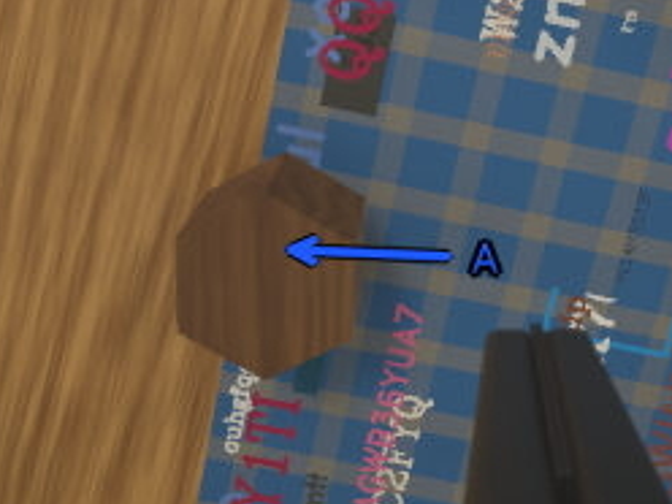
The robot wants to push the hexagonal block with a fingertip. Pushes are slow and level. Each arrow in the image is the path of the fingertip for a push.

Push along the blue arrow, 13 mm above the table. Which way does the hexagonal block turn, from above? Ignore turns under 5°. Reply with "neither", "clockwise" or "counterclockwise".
neither
